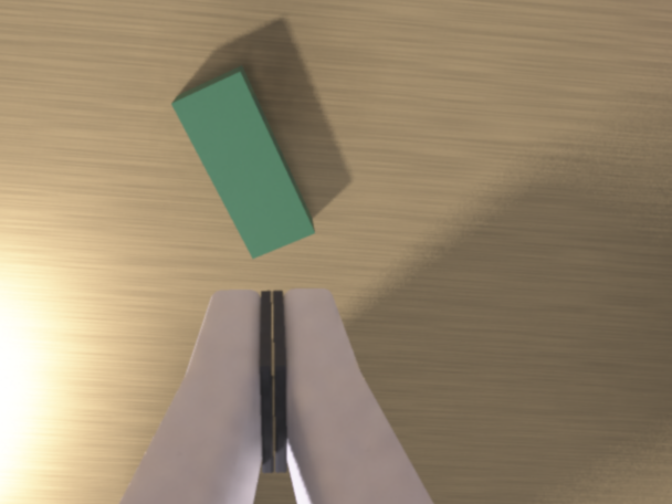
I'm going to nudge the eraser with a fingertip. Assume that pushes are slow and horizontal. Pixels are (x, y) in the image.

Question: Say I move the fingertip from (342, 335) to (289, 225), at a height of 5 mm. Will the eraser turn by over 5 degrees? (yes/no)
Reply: no
